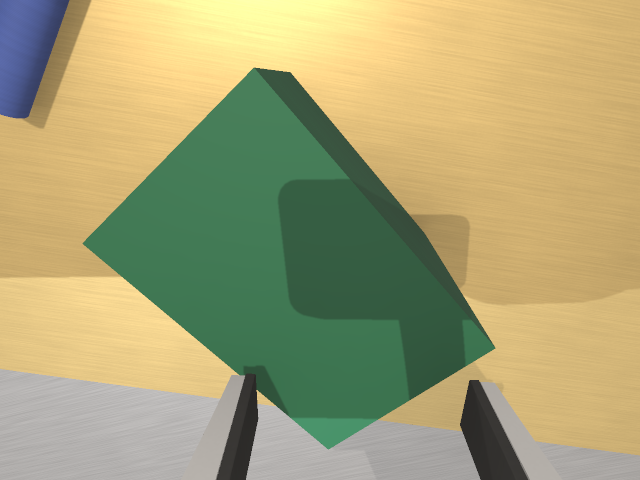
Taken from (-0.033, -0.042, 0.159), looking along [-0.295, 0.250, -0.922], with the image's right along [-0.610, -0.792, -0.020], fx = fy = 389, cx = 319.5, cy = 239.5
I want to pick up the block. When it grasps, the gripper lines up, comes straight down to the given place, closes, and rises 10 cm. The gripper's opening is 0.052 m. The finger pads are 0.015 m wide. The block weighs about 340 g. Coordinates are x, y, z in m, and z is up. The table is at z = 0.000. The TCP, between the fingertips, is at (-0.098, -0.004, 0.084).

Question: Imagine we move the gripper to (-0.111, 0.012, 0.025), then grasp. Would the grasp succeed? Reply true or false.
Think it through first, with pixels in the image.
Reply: Open fingertips: (275, 324) and (401, 327)
Their height above the table: 0.025 m
Way in: clear.
The fingers overlap it by 0.054 m from their tips.
They meet a corner or a slope.
That's too steep for friction to hold.
Answer: false
